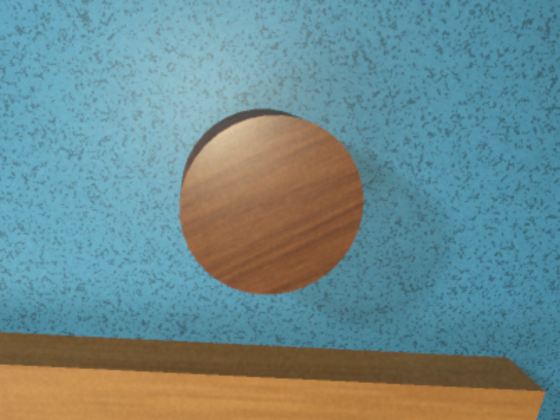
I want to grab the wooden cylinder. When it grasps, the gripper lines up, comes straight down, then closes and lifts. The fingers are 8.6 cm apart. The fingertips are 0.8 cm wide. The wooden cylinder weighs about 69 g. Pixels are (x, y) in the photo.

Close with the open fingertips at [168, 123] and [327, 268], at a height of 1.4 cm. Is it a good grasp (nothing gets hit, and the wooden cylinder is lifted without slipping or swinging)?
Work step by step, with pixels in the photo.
Way in: clear.
The fingers overlap it by 2.1 cm from their tips.
Width at the pads: 6.4 cm
Once gripped, the pads press on it head-on.
Weight: about 69 g
Center of mass: [264, 199], 0.4 cm horizontally from the middle of where it's gripped
The pads can hold that.
Answer: Yes.
